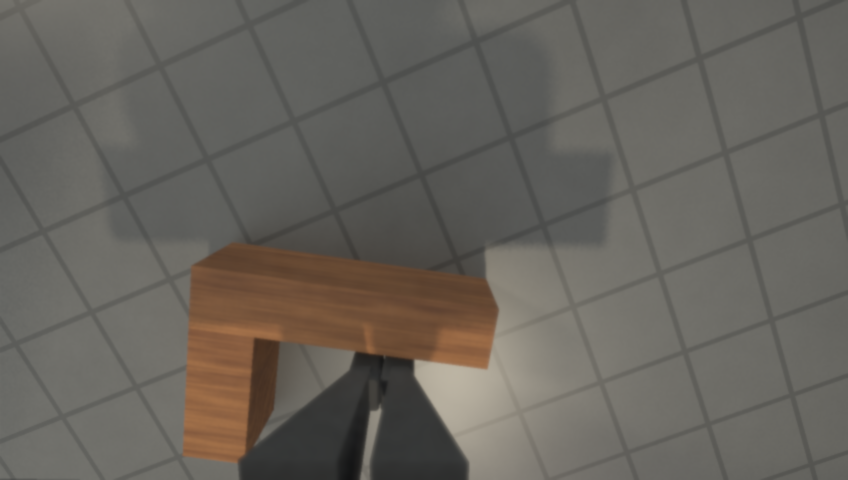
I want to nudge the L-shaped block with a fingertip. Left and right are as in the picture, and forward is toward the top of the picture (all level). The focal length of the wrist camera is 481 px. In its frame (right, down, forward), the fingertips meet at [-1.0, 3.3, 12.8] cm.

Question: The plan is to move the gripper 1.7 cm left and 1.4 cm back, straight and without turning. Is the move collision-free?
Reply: Yes.
